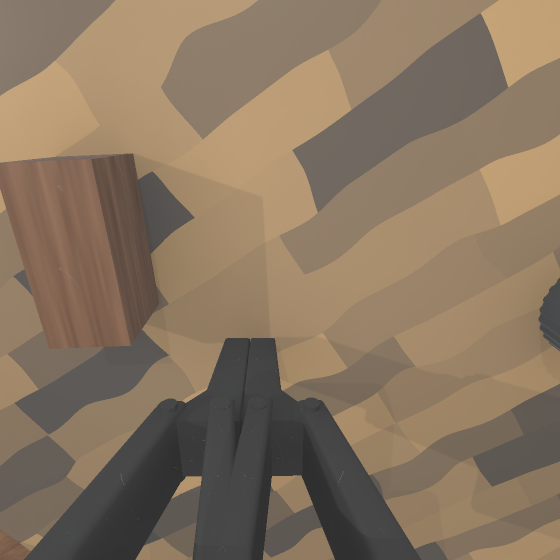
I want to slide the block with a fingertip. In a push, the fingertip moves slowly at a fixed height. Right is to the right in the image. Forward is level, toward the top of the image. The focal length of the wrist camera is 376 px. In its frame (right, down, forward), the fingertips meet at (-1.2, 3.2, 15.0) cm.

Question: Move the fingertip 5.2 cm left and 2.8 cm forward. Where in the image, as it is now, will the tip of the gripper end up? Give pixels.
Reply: (108, 296)

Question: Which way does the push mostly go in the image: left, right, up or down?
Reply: left

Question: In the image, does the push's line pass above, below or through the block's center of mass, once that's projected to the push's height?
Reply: Below it

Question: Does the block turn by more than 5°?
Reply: Yes

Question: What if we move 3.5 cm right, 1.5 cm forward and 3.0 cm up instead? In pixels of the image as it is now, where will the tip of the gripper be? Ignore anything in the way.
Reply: (355, 372)
